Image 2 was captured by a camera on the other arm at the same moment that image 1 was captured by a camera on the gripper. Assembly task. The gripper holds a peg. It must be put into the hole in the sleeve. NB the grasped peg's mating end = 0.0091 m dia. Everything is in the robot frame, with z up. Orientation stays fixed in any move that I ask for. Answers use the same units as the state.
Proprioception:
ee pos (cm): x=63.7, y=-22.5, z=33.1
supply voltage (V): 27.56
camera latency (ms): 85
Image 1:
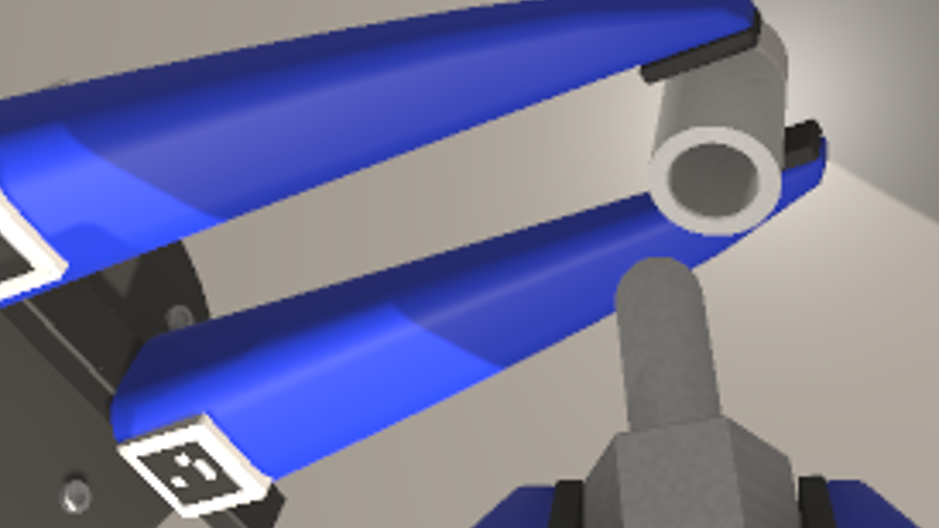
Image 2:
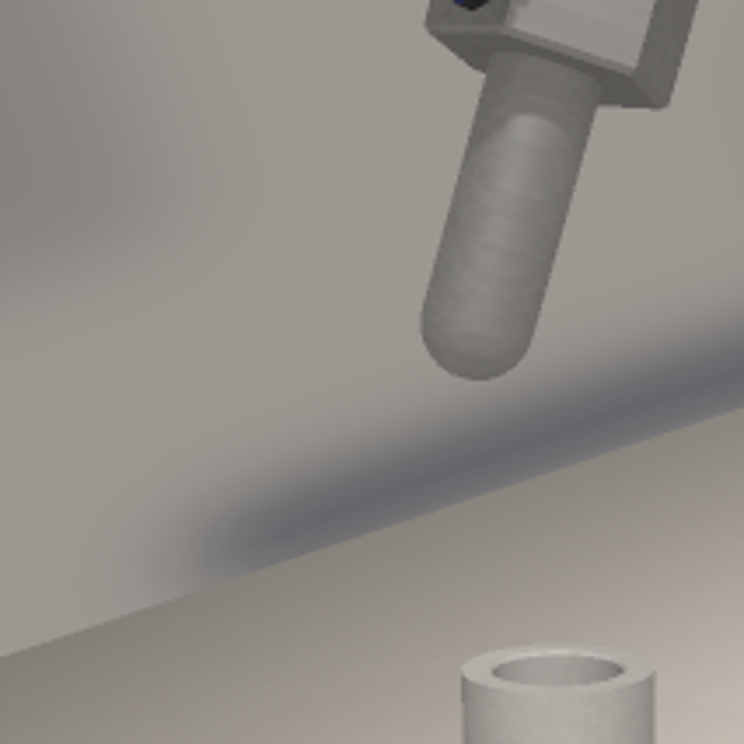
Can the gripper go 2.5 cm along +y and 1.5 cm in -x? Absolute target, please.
x=62.2, y=-20.0, z=33.1
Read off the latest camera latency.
85 ms
